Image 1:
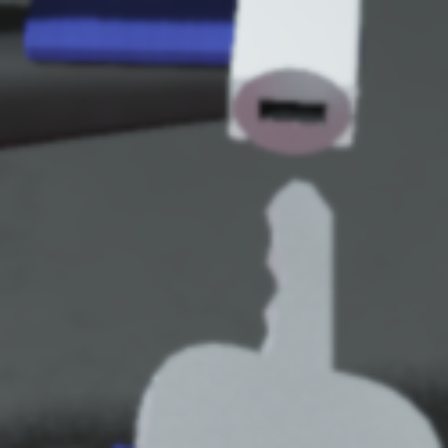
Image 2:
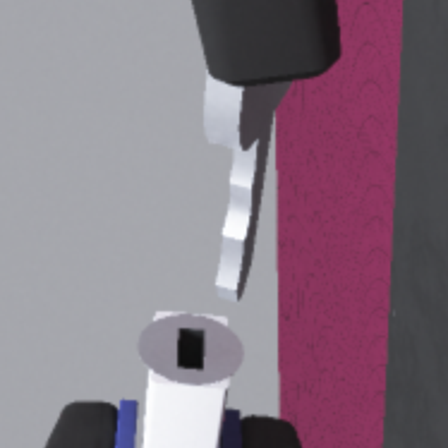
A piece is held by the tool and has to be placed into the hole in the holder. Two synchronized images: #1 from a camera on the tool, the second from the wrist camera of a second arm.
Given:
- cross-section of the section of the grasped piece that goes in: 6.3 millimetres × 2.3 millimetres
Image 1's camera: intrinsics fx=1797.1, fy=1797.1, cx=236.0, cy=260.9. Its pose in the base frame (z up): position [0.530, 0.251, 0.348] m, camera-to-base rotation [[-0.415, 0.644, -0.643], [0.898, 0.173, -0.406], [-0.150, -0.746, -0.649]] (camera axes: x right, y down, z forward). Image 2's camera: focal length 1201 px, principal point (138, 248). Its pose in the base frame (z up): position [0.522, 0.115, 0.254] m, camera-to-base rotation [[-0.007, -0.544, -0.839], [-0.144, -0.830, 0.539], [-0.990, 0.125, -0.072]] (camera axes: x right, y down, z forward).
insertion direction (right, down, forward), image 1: [0.07, -0.75, 0.66]
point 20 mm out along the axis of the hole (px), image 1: (281, 258)
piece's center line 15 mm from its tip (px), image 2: (246, 181)
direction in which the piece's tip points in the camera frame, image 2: [-0.07, 0.82, 0.57]
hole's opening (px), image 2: (190, 348)
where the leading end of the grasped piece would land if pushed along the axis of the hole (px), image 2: (223, 344)
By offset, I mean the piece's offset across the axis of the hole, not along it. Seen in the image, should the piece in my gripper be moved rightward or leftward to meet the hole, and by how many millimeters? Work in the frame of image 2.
Leftward, 4 mm
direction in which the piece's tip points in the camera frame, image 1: [0.04, -0.75, 0.66]
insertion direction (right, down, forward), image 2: [-0.07, 0.80, 0.60]
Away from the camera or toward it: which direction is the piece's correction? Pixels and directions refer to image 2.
Toward the camera.
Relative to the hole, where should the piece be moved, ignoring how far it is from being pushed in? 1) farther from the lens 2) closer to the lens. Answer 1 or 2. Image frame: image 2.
2
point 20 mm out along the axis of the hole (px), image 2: (208, 206)
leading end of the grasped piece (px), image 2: (230, 295)
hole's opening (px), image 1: (292, 111)
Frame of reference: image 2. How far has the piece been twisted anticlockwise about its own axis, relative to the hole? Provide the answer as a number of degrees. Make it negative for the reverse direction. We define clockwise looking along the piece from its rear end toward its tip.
-18
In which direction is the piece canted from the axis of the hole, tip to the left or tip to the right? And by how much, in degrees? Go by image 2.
0°
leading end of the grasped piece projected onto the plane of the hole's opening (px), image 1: (301, 138)
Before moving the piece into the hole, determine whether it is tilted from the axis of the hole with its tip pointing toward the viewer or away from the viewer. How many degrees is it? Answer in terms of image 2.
2° toward
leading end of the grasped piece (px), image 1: (298, 190)
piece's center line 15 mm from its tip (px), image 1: (296, 304)
